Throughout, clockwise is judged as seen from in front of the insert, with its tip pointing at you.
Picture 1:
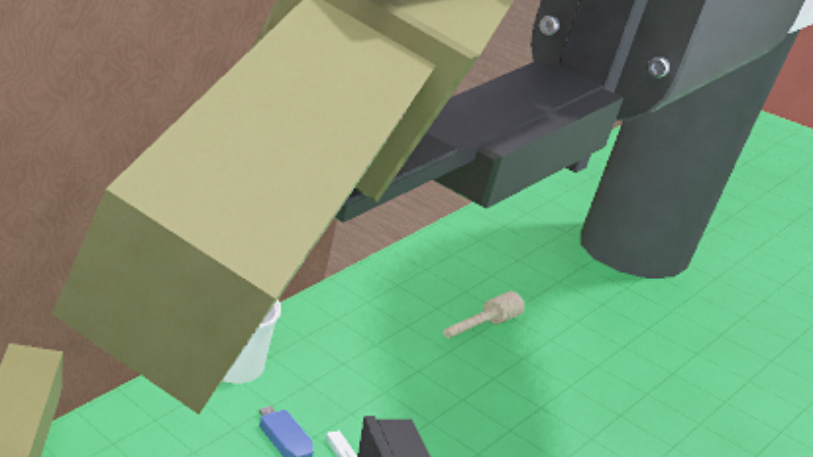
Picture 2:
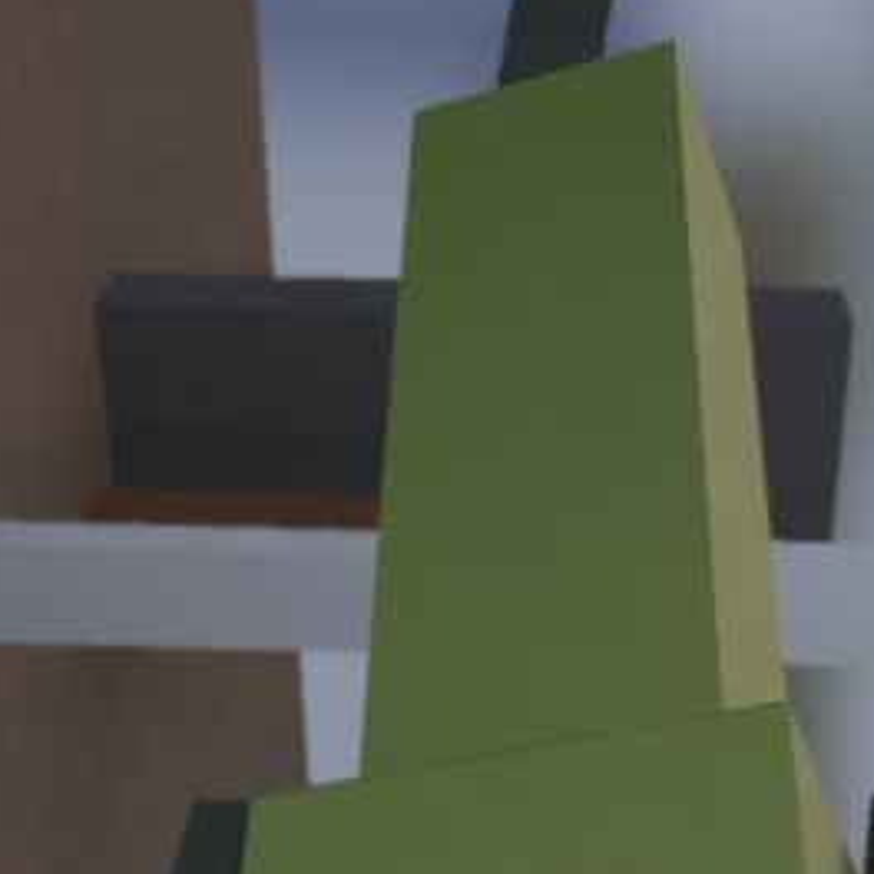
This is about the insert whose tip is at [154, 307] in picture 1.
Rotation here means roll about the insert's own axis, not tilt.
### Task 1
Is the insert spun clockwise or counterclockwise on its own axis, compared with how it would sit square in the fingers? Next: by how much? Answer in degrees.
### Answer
Clockwise, 18.2 degrees
